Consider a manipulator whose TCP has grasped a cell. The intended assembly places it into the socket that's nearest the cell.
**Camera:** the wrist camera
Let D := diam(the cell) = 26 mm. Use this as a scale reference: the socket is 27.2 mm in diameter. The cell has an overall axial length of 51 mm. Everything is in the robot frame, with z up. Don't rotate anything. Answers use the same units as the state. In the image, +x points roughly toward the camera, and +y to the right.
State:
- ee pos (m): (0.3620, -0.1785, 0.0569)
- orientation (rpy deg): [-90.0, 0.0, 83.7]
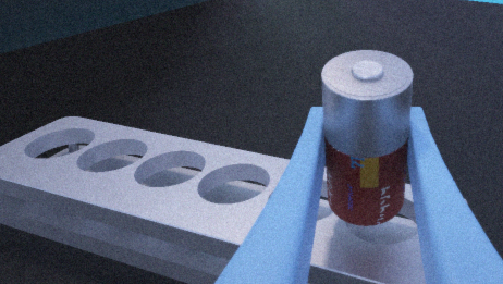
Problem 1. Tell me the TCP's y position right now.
-0.1785
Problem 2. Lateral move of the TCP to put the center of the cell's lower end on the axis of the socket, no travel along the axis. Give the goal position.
(0.3627, -0.1723, 0.0569)
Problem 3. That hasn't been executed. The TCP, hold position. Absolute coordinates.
(0.3620, -0.1785, 0.0569)
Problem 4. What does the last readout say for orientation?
[-90.0, 0.0, 83.7]
